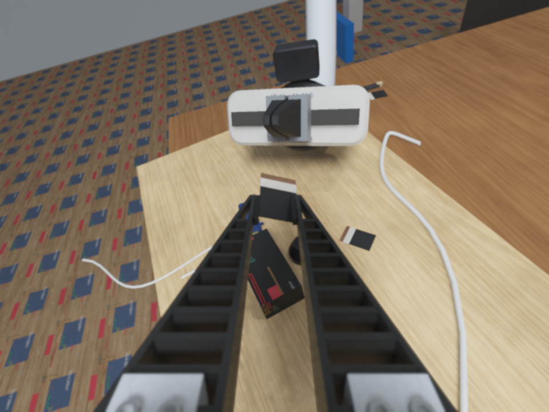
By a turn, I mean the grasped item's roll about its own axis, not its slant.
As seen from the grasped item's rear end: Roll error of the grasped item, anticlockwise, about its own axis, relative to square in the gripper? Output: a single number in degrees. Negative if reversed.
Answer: -17
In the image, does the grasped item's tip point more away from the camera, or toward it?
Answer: Away
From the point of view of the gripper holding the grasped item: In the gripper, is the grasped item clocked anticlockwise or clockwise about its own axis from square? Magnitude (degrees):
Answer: 17 deg clockwise
